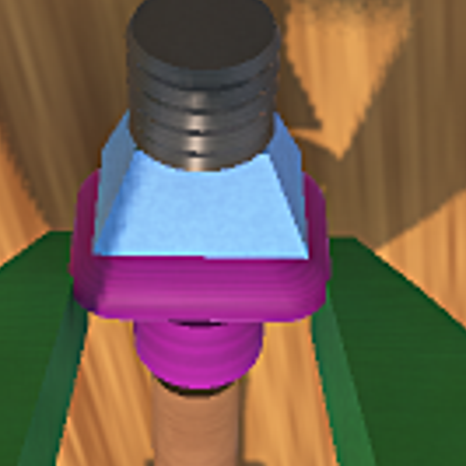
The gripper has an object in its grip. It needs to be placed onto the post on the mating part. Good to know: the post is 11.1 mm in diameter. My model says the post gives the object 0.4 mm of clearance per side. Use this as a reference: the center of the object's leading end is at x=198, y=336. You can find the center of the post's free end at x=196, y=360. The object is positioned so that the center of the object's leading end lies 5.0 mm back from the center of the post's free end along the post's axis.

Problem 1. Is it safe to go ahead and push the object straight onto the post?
Yes. It's lined up and straight, so push it straight on.
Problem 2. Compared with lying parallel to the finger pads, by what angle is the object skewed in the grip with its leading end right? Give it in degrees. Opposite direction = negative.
0
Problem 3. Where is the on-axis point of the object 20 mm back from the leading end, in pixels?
x=200, y=220
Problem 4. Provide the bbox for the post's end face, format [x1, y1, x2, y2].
[151, 325, 241, 398]
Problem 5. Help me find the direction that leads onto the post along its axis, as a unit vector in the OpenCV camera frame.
[0.00, 0.76, 0.65]
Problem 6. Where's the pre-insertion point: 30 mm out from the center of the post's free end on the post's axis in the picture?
x=198, y=185
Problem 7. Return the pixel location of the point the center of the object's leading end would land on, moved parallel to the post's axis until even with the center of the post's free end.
x=198, y=363
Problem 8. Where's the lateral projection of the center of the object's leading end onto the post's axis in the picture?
x=196, y=334
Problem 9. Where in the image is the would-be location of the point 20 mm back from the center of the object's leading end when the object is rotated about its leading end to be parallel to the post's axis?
x=200, y=220
